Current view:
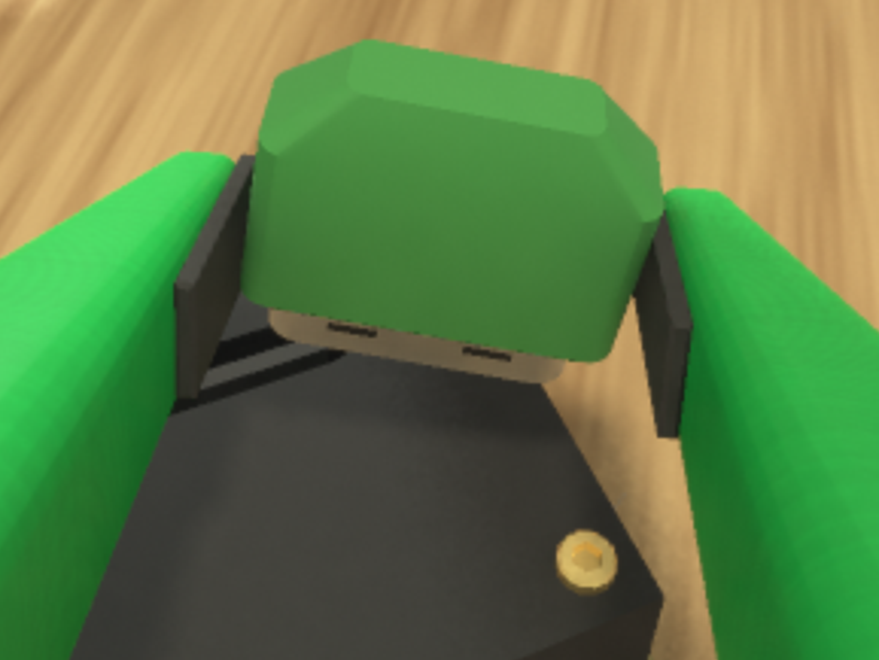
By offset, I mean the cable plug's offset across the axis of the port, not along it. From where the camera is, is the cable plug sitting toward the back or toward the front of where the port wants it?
front

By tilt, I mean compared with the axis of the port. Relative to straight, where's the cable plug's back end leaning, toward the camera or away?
It's leaning away from the camera.

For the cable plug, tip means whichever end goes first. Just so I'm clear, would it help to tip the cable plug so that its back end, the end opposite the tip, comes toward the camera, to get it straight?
Yes

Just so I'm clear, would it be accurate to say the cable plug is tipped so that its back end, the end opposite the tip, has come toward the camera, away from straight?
No

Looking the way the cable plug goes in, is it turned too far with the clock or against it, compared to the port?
With it

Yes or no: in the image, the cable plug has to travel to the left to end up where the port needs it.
Yes

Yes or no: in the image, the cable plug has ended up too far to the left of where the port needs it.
No

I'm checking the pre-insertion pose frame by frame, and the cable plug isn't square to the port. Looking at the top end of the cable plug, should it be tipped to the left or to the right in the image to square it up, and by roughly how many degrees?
To the left, about 9°
